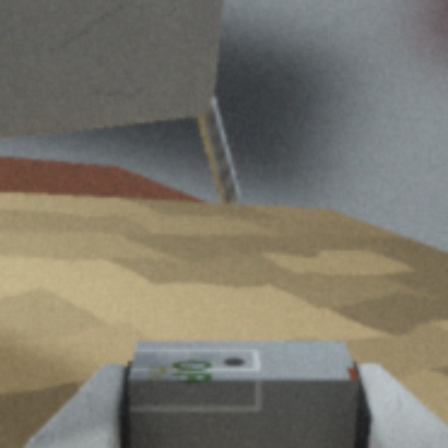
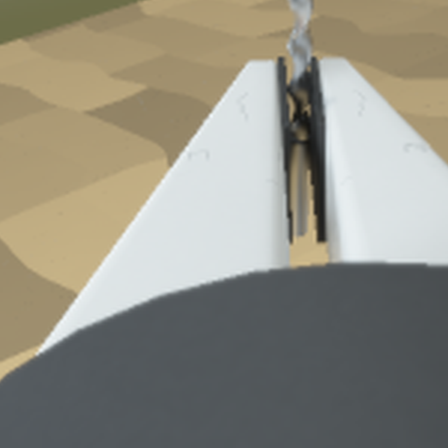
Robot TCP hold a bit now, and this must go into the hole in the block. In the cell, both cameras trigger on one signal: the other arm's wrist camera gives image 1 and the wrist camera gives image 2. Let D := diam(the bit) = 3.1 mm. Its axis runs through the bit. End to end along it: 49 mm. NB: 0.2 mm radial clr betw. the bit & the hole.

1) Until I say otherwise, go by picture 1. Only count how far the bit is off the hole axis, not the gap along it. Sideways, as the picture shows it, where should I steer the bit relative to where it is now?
Further right
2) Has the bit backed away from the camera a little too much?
Yes
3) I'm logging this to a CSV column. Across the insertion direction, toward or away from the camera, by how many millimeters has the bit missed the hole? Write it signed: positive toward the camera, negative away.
-2
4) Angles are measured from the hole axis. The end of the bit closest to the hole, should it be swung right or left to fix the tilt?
It should be swung left.
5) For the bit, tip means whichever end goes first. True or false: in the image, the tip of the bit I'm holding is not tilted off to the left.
True
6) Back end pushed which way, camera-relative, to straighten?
Away from the camera.
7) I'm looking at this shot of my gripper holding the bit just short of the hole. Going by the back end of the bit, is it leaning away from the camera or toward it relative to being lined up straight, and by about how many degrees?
Toward the camera, 16°
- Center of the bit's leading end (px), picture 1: [230, 199]
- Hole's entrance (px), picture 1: [234, 362]
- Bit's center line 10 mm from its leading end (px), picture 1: [213, 136]
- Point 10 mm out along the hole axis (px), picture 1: [235, 299]
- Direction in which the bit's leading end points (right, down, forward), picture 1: [0.25, 0.73, 0.64]
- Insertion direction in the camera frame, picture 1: [0.00, 0.90, 0.43]
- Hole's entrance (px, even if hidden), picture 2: [344, 345]
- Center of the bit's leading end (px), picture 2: [297, 229]
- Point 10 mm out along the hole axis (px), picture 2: [332, 298]
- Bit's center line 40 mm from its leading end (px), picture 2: [299, 40]
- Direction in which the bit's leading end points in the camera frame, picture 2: [-0.01, 0.61, 0.79]
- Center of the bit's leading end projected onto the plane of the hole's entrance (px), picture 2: [328, 348]
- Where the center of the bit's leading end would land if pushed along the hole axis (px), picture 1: [228, 356]
